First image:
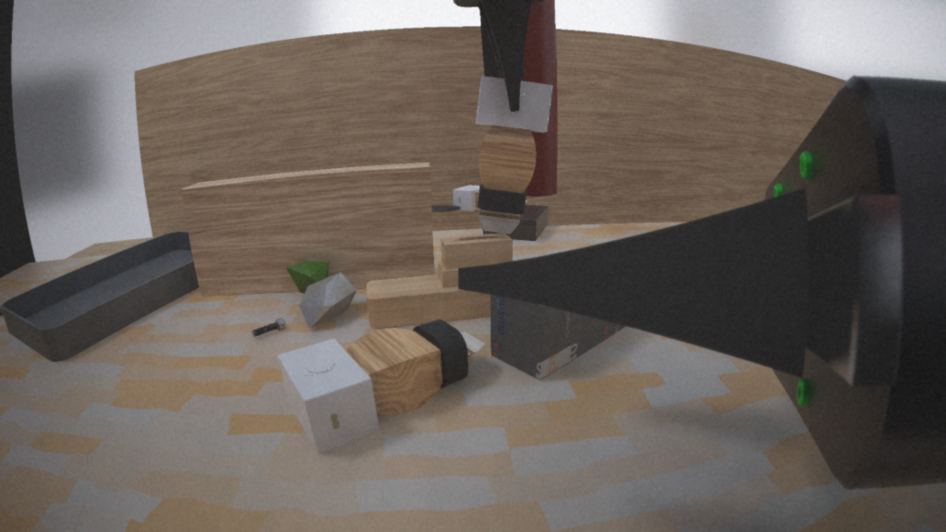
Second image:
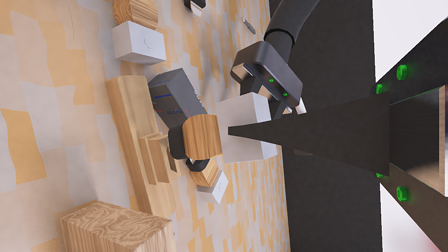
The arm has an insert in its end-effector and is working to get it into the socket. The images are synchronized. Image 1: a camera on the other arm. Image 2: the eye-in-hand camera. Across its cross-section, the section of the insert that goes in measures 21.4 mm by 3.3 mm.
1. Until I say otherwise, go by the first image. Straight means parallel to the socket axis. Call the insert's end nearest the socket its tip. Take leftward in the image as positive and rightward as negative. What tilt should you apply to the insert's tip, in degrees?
-8°
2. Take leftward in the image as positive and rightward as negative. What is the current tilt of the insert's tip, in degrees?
8°
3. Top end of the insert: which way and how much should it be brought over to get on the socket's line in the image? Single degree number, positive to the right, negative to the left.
-8°
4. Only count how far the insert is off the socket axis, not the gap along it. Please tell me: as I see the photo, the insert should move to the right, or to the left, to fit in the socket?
To the left
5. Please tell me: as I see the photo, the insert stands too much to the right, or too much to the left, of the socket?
Too much to the right
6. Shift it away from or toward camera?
Toward
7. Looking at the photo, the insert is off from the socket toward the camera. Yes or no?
No
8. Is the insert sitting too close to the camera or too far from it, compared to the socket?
Too far
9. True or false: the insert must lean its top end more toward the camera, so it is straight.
True
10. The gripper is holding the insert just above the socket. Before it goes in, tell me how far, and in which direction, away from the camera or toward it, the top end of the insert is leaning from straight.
2 degrees, away from the camera
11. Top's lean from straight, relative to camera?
2° away from the camera.
